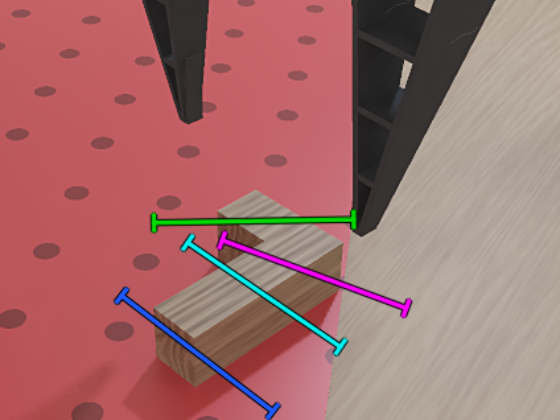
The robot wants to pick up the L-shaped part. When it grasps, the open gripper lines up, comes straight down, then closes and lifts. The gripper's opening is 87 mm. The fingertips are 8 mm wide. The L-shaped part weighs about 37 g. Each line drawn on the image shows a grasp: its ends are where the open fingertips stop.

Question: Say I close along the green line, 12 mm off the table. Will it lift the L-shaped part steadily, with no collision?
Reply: No
